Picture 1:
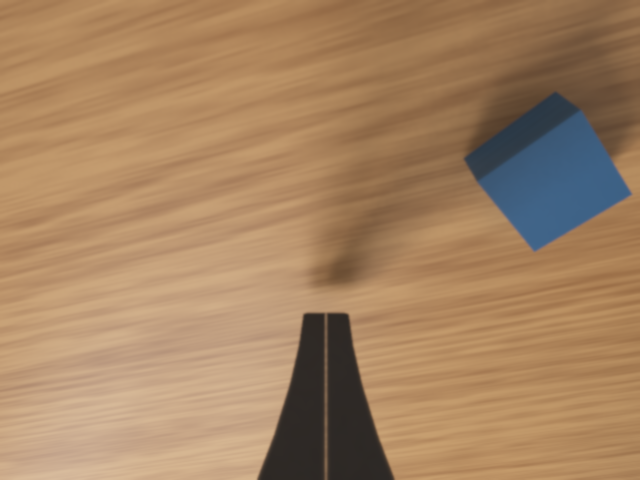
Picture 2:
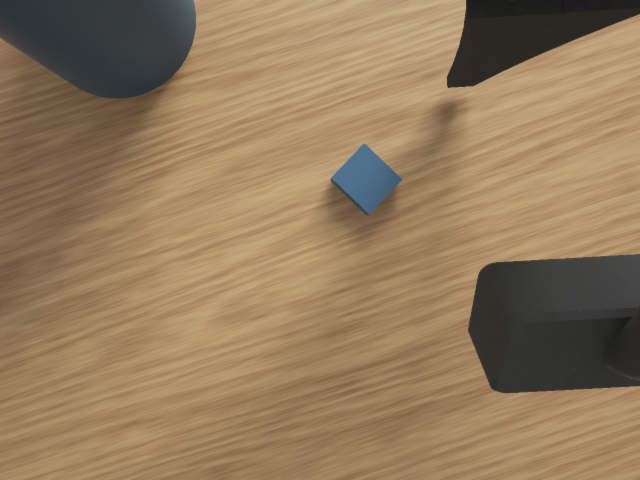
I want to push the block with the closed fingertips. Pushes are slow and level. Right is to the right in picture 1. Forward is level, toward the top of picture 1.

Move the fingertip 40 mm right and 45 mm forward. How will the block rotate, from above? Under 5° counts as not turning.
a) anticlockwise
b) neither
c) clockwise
c

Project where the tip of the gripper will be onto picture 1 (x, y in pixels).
(496, 181)

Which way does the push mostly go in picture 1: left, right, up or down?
right

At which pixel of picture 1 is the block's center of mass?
(544, 175)

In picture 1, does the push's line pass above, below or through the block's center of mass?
Above it

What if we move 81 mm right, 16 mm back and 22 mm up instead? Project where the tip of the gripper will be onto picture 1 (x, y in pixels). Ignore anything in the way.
(620, 419)
